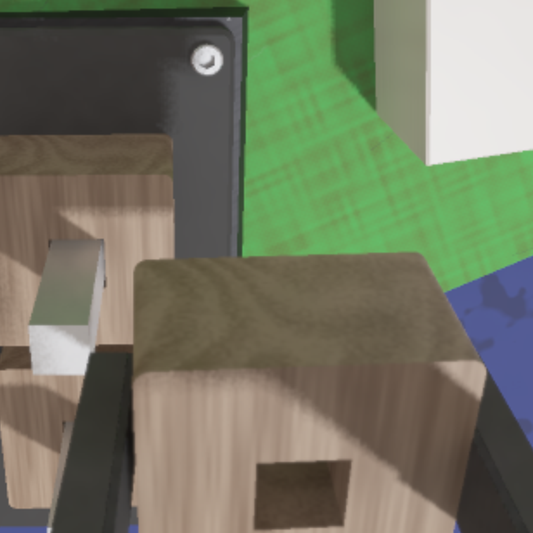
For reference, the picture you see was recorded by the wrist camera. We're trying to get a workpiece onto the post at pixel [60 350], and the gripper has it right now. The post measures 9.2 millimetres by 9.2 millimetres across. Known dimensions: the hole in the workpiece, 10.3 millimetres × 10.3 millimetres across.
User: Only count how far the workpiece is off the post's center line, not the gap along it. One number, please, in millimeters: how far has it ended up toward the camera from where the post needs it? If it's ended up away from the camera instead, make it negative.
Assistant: +11.5 mm

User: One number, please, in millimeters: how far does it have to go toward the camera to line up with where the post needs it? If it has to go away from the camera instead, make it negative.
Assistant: -11.5 mm

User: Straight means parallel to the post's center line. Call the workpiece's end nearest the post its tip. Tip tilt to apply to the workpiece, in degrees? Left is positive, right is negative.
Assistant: -2°

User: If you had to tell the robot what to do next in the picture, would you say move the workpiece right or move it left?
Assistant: I'd say move it left.

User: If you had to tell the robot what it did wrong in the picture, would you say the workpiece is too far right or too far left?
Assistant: I'd say it's too far right.

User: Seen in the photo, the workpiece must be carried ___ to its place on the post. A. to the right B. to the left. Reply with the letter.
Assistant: B

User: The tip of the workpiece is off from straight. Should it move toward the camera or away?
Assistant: away

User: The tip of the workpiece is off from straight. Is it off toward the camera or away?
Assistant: toward
